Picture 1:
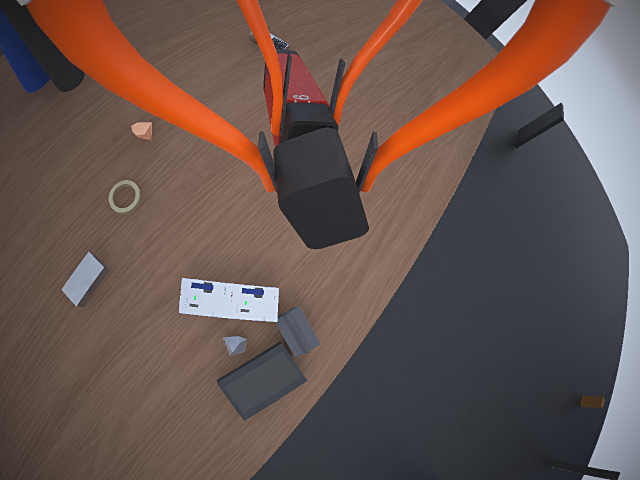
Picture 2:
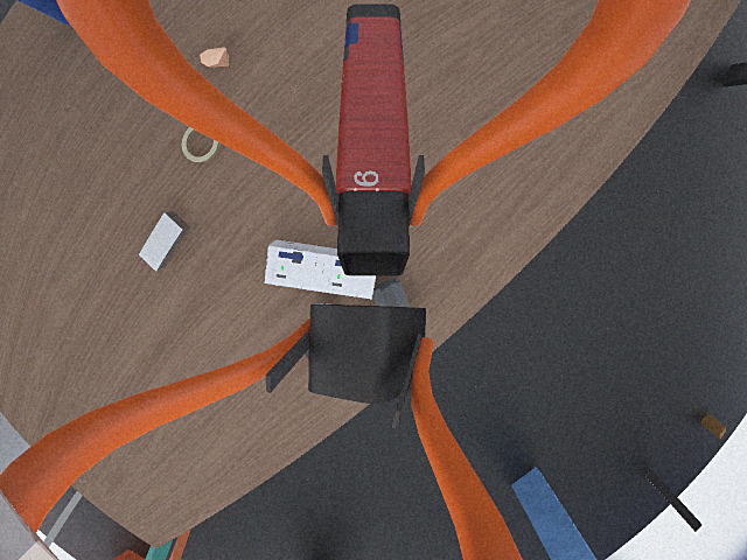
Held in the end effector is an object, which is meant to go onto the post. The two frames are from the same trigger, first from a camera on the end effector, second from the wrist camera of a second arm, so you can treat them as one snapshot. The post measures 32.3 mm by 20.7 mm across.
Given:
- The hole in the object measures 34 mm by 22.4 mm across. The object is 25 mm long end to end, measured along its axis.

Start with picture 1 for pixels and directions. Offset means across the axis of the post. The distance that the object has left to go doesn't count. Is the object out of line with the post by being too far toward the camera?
Yes
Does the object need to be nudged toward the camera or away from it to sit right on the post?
Away from it
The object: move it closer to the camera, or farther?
Farther
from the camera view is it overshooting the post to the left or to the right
to the right
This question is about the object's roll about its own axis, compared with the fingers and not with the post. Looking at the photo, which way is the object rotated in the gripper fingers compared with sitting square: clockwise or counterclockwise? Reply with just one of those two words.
counterclockwise
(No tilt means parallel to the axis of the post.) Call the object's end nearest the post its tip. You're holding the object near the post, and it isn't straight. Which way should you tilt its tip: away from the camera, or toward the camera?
away
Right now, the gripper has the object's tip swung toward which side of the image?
Right
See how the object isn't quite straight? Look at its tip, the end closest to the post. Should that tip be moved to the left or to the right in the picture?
Left
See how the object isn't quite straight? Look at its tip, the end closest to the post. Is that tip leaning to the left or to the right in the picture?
Right
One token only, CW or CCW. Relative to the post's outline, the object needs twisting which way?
CW
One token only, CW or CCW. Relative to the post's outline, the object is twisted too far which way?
CCW
